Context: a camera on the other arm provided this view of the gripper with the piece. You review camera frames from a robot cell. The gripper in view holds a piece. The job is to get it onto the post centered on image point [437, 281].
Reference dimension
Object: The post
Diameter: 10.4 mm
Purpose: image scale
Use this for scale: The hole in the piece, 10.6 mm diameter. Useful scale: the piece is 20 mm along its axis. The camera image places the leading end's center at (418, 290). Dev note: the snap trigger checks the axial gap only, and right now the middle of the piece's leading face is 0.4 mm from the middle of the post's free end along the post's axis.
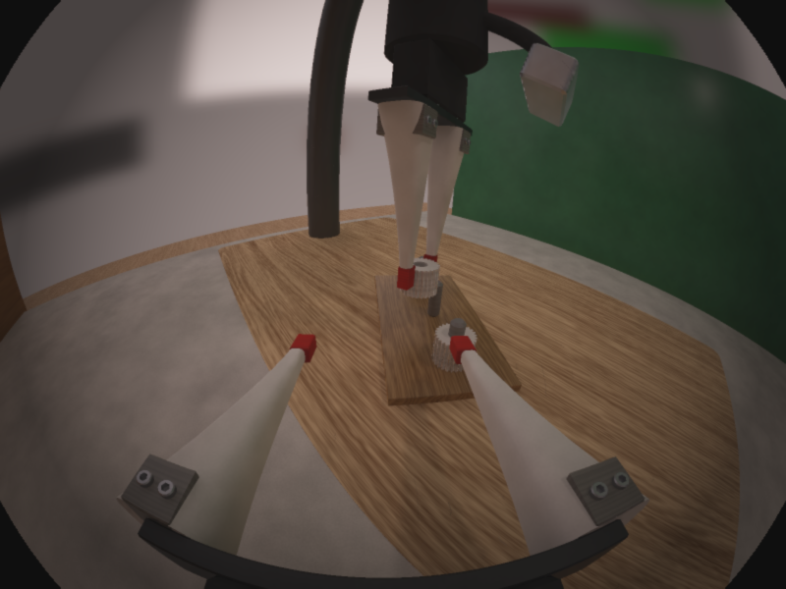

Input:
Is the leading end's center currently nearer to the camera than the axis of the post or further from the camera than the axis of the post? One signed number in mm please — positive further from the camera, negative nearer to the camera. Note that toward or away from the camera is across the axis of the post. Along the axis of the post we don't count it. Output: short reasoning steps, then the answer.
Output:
Leading end at (418, 290), post at (437, 281)
Gap along the axis ≈ 0.4 mm
Pushed straight on, it lands at (418, 290)
Its miss has a component of 10.7 px nearer to the camera
Scale that way ≈ 0.55 px/mm
Offset = 10.7 / 0.55 = 19.5 mm
Answer: -19.5
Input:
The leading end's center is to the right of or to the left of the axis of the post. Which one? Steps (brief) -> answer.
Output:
Leading end at (418, 290), post at (437, 281)
Gap along the axis ≈ 0.4 mm
Pushed straight on, it lands at (418, 290)
Its miss has a component of 17.8 px to the left
Scale that way ≈ 1.3 px/mm
Offset = 17.8 / 1.3 = 13.7 mm
Answer: Left
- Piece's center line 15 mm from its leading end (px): (420, 271)
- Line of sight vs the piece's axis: 64 degrees
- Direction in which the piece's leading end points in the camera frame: [-0.05, 0.89, 0.45]
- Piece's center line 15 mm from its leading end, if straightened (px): (419, 271)
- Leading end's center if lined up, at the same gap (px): (437, 281)
